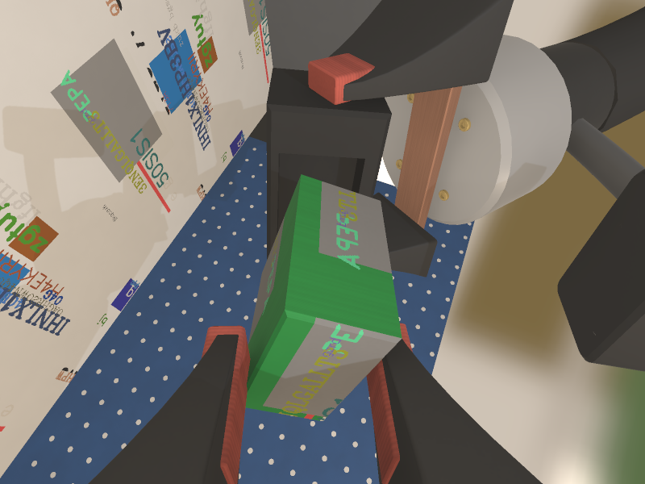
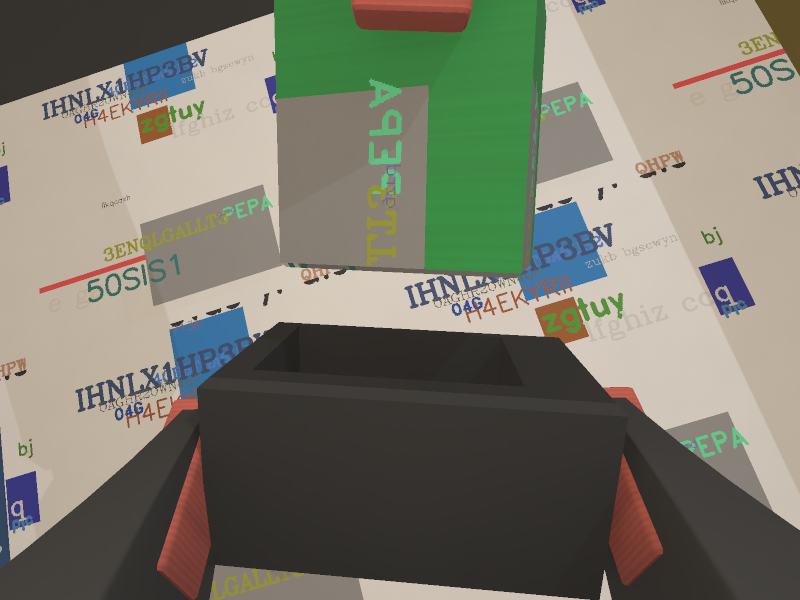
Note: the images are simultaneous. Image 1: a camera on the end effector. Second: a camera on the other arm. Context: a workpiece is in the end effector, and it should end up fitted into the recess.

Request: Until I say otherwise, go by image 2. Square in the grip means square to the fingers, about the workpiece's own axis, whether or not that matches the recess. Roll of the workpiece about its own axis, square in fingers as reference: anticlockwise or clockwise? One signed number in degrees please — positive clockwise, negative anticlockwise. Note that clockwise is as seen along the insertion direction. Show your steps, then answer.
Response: Across its leading end, its midline runs from (317,263) to (522,272)
Square in the fingers, that would run from (305,265) to (519,269)
So it's rolled about 19° clockwise
So: 19
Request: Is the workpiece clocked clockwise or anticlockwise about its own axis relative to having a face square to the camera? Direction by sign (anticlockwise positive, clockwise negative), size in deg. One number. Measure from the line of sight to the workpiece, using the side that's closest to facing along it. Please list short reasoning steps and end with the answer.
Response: Across its leading end, its midline runs from (317,263) to (522,272)
Square to the camera, that would run from (305,265) to (519,269)
So it's rolled about 18° clockwise
So: -18
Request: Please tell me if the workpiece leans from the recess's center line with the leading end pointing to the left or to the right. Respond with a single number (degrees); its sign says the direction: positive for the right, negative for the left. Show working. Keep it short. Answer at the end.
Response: Leading end at (411,267)
30 mm back along its center line: (415,104)
If it were straight, that would be at (418,101)
The difference has a component of 3.3 px to the left
At about 5.5 px/mm, that's 3.3 / 5.5 = 0.6 mm
Its tail end leans asin(0.6 / 30) = 1° that way, so its leading end points to the right
So: 1
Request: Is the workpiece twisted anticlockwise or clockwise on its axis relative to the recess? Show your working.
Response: Across its leading end, its midline runs from (317,263) to (522,272)
Matched to the recess, that would run from (306,265) to (520,269)
So it's rolled about 15° clockwise
So: Clockwise
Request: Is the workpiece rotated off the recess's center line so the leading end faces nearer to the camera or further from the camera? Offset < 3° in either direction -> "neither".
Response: Nearer
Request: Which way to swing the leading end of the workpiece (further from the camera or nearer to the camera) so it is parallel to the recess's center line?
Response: Further
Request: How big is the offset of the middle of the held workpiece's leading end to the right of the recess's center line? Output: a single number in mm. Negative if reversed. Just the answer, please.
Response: 3.1
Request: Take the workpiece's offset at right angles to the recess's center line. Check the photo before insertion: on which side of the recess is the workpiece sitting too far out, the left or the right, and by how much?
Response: The right, 3.1 mm
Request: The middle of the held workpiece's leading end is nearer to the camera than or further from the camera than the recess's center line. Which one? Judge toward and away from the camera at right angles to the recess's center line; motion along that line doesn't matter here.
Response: Further
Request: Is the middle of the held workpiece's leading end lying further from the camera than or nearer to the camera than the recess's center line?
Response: Further
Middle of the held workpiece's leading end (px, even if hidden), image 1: (315,238)
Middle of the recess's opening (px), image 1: (316,214)
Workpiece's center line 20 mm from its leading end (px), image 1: (313,285)
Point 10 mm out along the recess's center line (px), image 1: (317,231)
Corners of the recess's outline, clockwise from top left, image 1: (278,153), (365,158), (345,261), (276,258)
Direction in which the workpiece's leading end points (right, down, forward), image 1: [0.02, -0.68, 0.74]
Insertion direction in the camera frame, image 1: [-0.05, -0.66, 0.75]
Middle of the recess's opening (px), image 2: (393,351)
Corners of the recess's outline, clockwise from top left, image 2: (252,369), (298,326), (501,337), (524,386)
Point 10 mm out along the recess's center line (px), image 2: (394,302)
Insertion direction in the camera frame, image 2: [-0.04, 0.97, 0.22]
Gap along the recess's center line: 17.0 mm
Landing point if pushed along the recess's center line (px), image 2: (408,350)
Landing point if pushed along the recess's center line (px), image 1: (314,207)
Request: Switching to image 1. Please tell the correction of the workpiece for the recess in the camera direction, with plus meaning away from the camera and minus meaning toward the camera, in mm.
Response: +3.1 mm
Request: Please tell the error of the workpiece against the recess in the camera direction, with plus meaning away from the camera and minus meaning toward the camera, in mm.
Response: -3.1 mm
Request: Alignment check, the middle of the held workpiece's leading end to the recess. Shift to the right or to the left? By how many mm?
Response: 0.6 mm right
